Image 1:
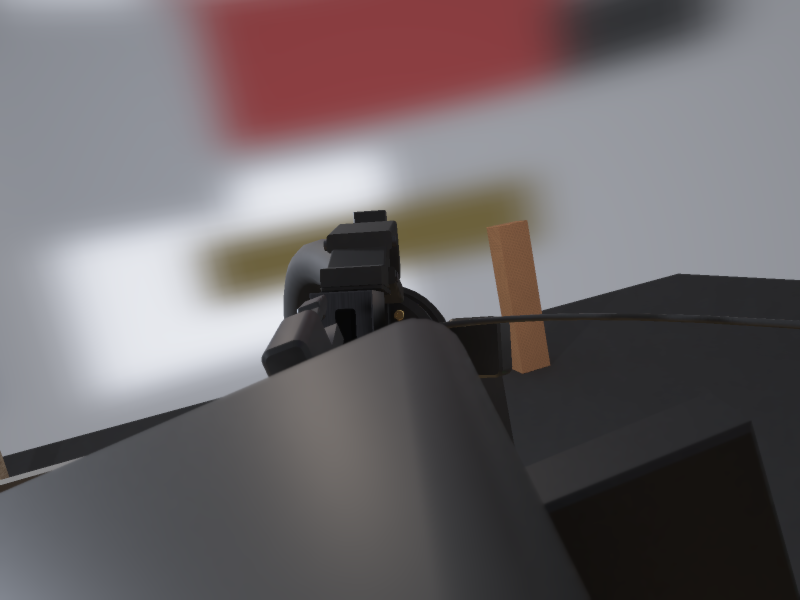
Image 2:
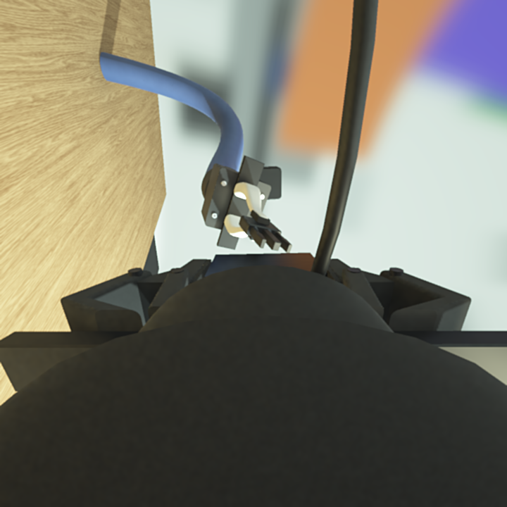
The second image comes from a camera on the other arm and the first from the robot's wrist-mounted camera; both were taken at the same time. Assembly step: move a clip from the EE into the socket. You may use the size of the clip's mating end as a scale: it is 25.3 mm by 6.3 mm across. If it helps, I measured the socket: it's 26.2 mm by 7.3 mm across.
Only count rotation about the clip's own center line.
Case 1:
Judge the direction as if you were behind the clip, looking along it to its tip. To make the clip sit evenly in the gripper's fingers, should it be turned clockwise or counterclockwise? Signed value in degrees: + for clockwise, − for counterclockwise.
-3
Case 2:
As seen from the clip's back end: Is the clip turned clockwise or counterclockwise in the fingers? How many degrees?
Clockwise, 3°
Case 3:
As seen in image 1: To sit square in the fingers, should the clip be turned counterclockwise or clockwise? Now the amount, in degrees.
Counterclockwise, 3°
